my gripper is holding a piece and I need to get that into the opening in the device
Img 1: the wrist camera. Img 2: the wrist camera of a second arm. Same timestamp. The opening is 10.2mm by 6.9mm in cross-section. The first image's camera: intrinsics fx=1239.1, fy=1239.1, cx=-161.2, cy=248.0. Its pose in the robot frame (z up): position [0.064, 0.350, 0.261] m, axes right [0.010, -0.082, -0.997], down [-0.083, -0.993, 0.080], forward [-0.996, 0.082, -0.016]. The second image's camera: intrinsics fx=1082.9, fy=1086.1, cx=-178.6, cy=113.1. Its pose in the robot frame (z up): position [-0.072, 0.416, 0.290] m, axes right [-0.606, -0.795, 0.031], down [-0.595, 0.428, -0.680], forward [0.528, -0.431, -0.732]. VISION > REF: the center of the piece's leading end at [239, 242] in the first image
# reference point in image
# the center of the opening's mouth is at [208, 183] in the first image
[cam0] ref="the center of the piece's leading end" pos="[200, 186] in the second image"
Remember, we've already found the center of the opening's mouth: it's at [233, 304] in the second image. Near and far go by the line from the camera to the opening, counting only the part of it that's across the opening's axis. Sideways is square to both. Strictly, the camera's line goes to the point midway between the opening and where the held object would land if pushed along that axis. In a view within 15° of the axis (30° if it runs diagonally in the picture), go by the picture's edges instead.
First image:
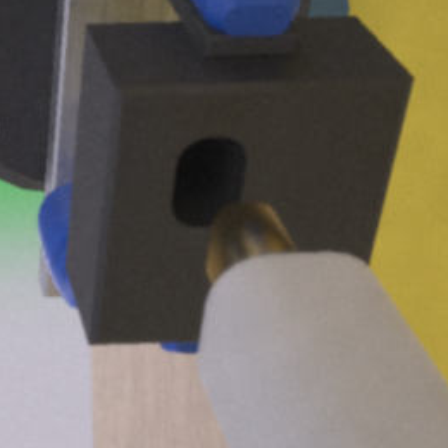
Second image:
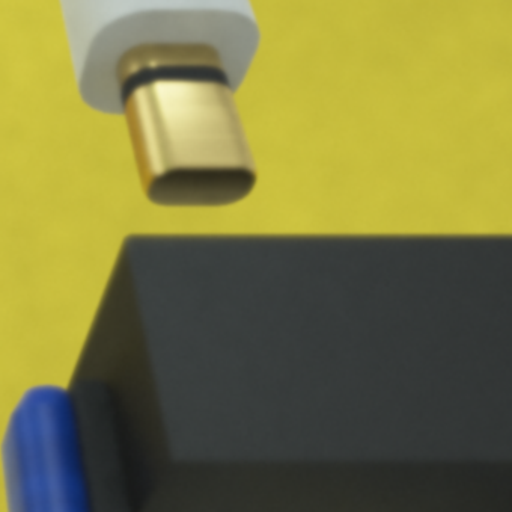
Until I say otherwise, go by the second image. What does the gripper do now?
It's lined up and straight, so slide it straight in.

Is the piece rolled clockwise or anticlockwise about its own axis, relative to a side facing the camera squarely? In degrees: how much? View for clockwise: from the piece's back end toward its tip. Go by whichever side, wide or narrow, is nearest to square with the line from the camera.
anticlockwise, 23°
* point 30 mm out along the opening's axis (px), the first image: [309, 374]
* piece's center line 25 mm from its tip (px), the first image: [335, 423]
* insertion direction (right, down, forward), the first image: [-0.01, -0.54, 0.84]
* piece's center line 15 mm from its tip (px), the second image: [163, 50]
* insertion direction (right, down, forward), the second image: [0.00, 0.76, -0.64]
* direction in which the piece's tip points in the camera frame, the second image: [0.00, 0.76, -0.64]
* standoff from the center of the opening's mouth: 11 mm
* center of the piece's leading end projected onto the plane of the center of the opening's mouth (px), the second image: [233, 304]
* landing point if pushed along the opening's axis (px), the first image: [208, 183]

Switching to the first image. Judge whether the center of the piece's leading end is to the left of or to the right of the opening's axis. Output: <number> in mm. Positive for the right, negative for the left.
0
